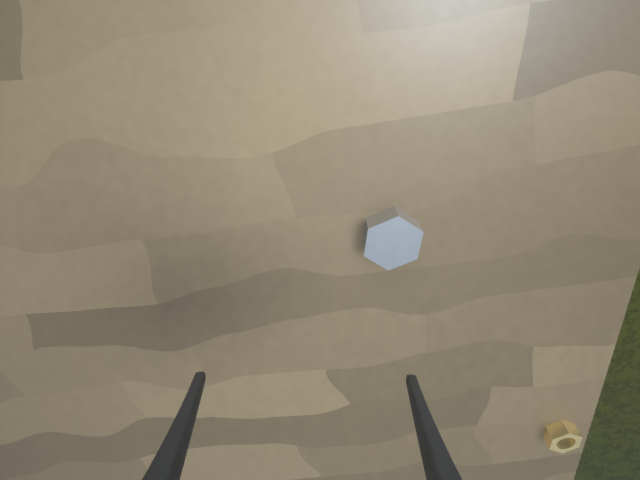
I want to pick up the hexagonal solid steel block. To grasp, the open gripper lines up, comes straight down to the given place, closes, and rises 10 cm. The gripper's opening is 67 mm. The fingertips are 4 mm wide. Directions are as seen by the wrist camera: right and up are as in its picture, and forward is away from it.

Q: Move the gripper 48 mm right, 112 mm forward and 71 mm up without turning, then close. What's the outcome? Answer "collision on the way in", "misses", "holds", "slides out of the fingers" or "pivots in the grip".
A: misses
